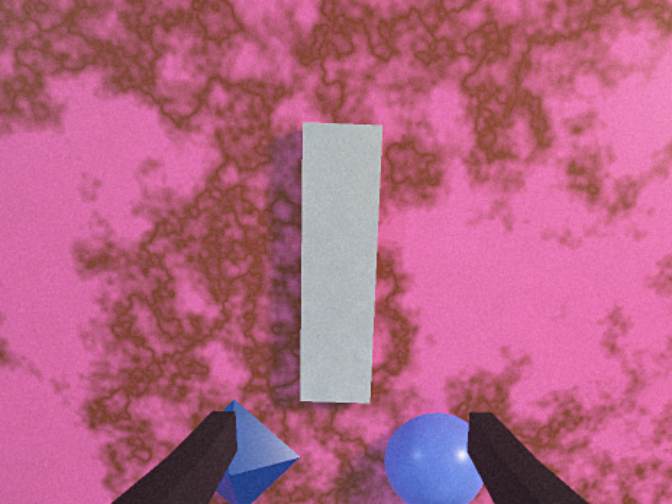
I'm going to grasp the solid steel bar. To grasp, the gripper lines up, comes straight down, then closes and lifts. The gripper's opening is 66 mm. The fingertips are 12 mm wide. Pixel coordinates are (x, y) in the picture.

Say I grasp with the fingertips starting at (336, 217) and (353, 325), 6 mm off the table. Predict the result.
A finger hits the solid steel bar on the way in.
